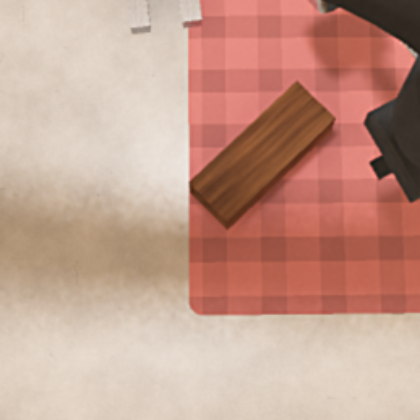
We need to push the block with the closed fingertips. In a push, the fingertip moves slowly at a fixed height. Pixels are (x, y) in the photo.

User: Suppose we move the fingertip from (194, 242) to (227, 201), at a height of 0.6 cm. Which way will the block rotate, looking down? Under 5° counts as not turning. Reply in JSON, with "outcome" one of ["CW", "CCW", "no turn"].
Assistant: {"outcome": "no turn"}

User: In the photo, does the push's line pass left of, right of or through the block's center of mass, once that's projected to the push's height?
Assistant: Through it

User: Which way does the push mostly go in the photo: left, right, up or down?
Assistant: up
